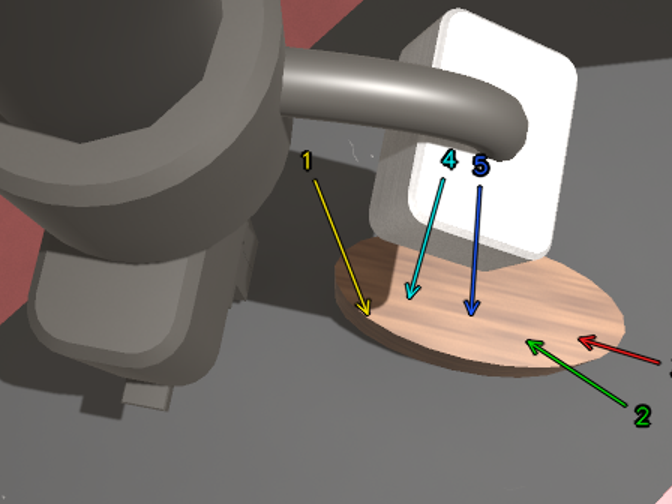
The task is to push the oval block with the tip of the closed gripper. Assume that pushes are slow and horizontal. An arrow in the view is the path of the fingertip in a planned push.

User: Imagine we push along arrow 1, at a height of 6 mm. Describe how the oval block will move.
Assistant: It slides, and turns counterclockwise by about 30° (seen from above).
